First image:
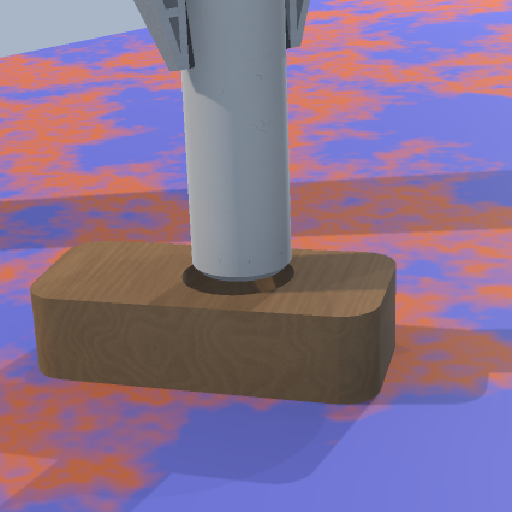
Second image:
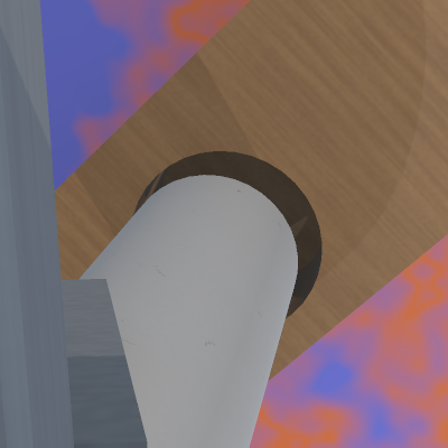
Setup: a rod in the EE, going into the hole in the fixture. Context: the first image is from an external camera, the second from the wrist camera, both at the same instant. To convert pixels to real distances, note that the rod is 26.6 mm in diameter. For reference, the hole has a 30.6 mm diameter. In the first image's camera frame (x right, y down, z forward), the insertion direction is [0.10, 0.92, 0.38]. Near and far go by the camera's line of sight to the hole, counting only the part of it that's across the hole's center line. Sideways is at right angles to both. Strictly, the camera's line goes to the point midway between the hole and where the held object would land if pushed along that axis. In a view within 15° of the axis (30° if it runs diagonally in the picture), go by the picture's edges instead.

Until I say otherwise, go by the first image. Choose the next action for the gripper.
It's lined up and straight, so slide it straight in.
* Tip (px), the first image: [241, 266]
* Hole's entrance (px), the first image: [237, 274]
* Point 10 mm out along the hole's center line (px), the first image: [236, 239]
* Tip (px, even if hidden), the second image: [213, 254]
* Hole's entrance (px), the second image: [224, 245]
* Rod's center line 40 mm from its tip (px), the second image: [149, 374]
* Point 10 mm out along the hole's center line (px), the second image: [212, 268]
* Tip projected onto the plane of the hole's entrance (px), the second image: [216, 248]
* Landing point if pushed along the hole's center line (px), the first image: [242, 274]
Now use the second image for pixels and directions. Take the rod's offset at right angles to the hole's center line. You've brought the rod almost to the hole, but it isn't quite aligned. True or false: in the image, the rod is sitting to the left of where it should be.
True
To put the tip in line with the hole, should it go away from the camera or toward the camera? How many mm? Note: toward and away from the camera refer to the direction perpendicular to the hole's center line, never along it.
Toward, 1.1 mm
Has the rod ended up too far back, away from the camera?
Yes
